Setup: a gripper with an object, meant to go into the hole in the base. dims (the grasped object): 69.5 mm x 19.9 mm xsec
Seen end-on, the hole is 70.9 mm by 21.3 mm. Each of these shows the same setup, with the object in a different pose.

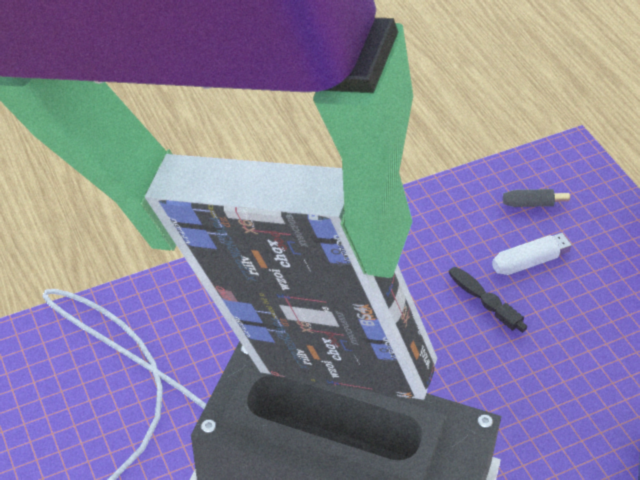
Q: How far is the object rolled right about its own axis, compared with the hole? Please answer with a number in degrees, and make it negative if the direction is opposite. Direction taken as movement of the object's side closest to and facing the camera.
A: 0

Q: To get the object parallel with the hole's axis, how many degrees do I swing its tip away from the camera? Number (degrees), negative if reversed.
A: -5

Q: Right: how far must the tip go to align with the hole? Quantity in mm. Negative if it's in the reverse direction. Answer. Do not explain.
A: -4.9

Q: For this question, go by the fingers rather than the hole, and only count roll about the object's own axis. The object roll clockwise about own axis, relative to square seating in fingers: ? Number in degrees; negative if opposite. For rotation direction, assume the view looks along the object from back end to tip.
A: 0

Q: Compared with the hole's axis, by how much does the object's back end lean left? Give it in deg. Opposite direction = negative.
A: 17
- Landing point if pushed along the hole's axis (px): (346, 397)
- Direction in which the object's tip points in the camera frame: [0.29, 0.58, 0.76]
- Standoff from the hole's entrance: 21.5 mm

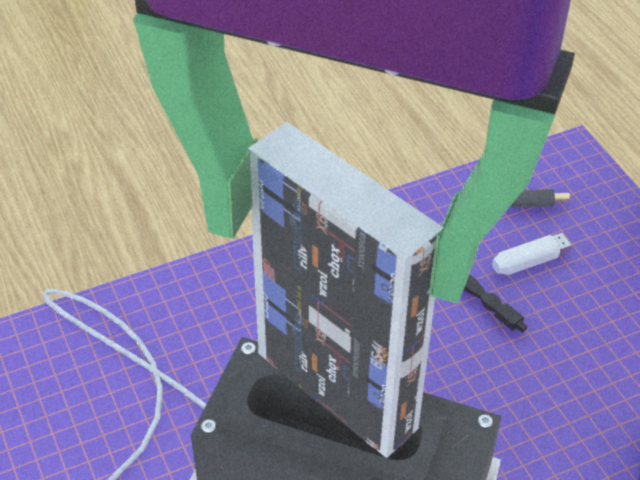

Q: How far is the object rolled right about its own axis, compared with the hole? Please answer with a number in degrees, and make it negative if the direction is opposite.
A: -24

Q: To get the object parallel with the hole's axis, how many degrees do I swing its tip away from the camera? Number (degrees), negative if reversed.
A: 0

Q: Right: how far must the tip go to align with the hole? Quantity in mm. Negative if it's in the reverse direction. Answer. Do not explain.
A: -1.1

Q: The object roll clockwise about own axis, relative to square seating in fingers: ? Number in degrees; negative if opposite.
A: 24

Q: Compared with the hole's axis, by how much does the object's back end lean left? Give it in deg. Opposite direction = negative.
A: 0
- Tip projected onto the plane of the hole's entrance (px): (336, 406)
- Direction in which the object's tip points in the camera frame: [-0.01, 0.67, 0.74]
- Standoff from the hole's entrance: 10.8 mm

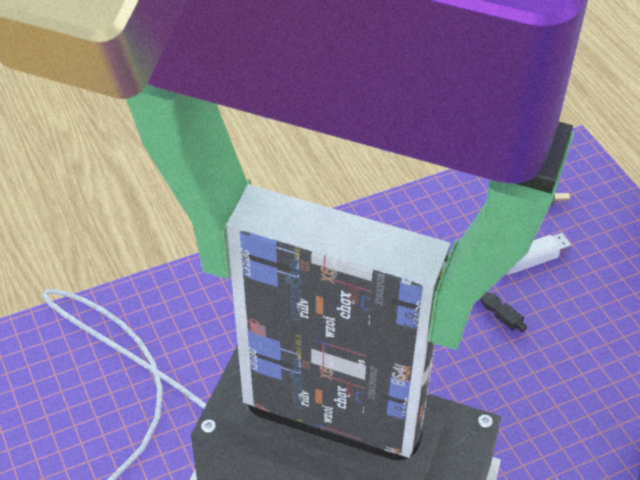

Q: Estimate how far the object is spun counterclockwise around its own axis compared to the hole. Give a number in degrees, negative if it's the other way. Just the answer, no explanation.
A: 0

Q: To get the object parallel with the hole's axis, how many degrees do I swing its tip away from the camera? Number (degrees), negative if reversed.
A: -4

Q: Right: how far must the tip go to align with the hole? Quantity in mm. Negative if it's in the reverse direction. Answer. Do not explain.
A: -0.1

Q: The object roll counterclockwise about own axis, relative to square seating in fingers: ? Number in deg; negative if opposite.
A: 0

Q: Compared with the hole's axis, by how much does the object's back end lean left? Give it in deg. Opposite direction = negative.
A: 0
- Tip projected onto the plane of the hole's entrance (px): (334, 415)
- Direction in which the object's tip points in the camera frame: [0.00, 0.61, 0.79]
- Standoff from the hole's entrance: 3.3 mm

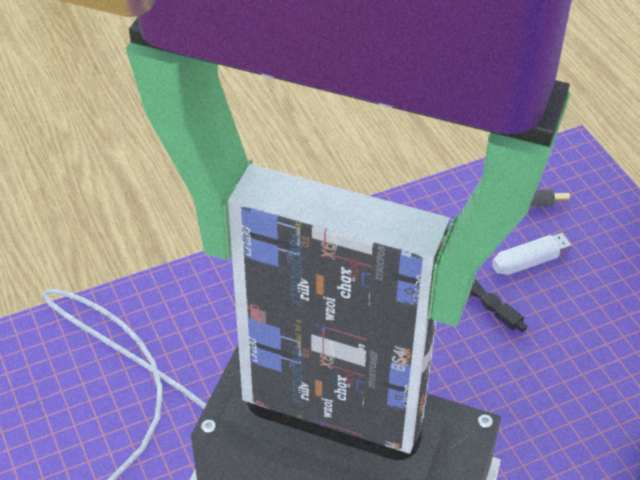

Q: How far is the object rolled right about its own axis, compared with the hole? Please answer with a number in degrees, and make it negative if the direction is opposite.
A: 0

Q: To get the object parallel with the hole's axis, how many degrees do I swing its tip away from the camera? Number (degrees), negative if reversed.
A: 0

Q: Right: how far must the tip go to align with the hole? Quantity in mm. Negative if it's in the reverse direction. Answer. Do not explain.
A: 0.0

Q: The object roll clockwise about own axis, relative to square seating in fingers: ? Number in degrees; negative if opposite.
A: 0

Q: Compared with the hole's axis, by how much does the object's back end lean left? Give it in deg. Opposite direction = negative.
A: 0
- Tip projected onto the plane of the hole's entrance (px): (333, 416)
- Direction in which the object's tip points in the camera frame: [-0.01, 0.67, 0.74]
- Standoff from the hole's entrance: 5.6 mm

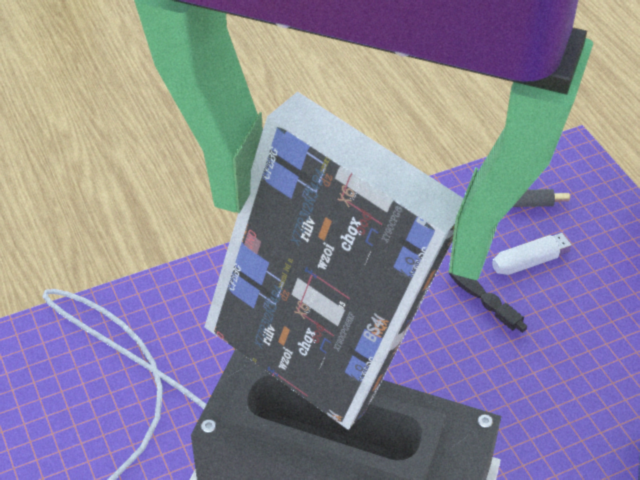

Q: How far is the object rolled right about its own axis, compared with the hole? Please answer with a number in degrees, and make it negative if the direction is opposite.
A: -13

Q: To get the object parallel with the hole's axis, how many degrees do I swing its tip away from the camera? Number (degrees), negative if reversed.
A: 0

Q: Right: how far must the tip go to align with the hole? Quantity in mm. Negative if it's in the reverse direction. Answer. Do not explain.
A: 17.5

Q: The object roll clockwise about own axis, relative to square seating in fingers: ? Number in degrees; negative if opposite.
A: 12

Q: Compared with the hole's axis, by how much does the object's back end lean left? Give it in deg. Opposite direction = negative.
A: -14
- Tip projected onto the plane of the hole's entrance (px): (289, 392)
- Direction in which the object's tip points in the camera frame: [-0.25, 0.65, 0.72]
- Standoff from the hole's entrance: 19.2 mm

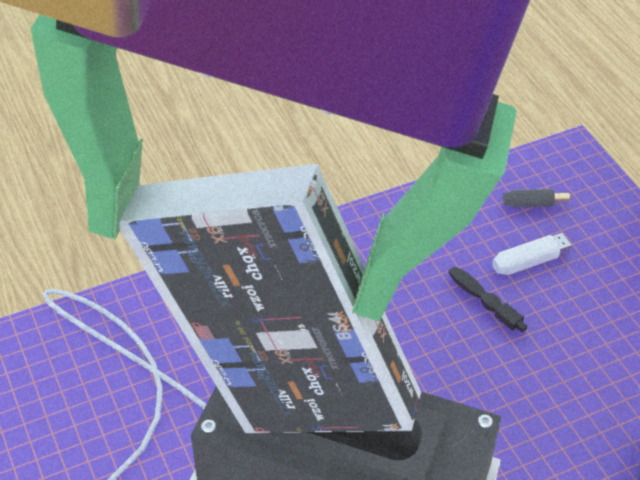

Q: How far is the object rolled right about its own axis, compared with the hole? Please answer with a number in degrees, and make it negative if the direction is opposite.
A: 6

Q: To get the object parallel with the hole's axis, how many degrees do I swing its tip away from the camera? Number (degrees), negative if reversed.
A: 7

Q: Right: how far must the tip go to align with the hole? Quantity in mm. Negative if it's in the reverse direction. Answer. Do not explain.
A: 0.4

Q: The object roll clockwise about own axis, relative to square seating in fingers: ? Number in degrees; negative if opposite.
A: 1

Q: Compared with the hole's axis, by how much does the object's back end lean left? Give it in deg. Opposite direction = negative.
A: 21
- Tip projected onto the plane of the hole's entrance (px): (332, 432)
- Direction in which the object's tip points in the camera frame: [0.34, 0.72, 0.61]
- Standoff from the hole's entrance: 13.4 mm
